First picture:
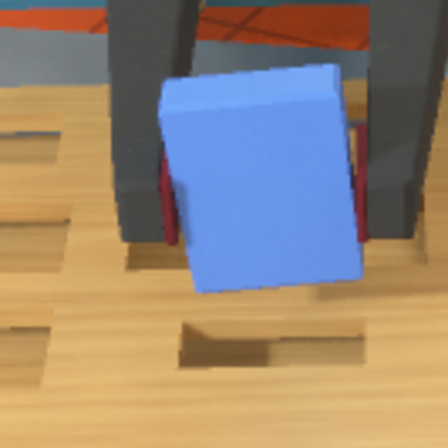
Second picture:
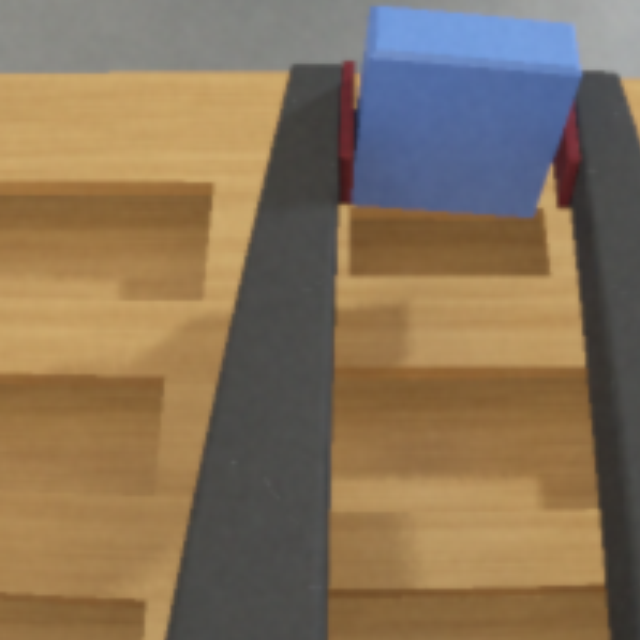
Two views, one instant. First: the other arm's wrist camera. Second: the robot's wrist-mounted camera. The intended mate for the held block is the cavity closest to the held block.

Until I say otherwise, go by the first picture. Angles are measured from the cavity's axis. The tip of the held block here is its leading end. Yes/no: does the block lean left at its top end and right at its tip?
yes
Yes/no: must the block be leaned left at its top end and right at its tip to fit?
no
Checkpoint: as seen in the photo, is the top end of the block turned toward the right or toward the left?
left
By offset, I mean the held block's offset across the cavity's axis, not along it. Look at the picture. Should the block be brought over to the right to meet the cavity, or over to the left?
left
